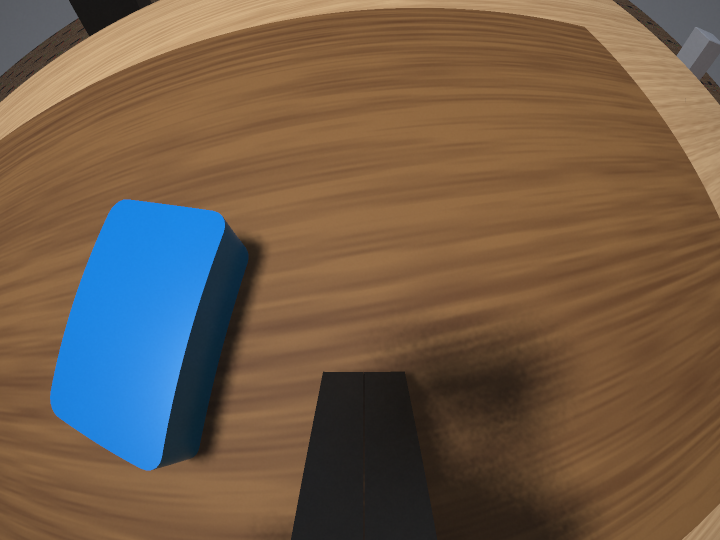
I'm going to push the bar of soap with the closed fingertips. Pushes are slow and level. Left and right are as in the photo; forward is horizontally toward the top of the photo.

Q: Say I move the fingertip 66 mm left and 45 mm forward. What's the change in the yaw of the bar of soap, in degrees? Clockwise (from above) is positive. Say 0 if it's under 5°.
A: -28

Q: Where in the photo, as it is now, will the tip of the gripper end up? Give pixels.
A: (187, 256)

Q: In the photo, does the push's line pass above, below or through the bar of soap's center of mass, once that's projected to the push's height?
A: Above it
